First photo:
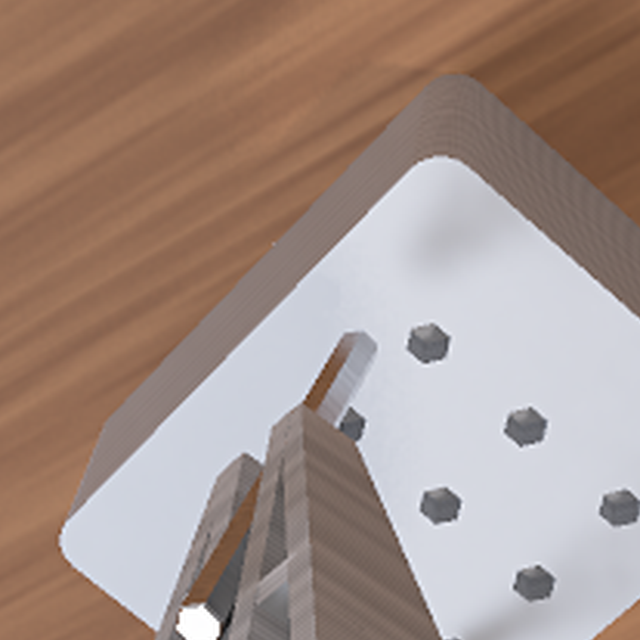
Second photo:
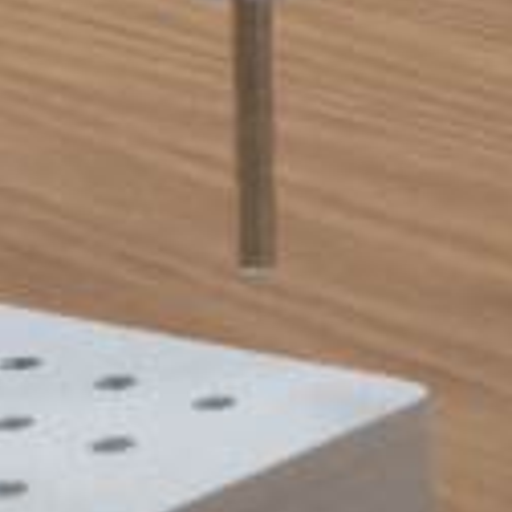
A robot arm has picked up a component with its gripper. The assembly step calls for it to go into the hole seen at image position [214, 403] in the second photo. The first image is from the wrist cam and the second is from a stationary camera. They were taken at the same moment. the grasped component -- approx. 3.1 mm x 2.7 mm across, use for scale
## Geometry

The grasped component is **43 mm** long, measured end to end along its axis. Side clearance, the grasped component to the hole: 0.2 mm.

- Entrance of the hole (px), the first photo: (428, 343)
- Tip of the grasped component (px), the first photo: (359, 347)
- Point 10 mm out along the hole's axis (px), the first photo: (419, 402)
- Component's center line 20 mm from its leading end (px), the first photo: (293, 461)
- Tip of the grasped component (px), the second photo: (255, 267)
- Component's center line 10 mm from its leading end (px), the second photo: (252, 130)
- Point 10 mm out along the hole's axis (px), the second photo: (203, 269)
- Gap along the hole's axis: 8.6 mm
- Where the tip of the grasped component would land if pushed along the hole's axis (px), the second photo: (264, 380)
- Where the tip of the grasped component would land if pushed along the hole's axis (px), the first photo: (369, 299)
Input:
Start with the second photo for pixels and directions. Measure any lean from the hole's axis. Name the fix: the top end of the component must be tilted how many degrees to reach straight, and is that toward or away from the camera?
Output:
7 degrees toward the camera
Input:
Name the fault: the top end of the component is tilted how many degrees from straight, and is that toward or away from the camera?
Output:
7 degrees away from the camera
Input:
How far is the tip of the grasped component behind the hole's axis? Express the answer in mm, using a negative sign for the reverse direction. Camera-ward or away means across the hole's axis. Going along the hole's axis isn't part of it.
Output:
4.5
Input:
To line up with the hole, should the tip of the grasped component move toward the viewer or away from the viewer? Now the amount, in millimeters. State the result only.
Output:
Toward, 4.5 mm
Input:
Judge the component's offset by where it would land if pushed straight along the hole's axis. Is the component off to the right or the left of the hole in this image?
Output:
The right
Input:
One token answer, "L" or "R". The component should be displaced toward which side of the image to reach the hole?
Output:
L
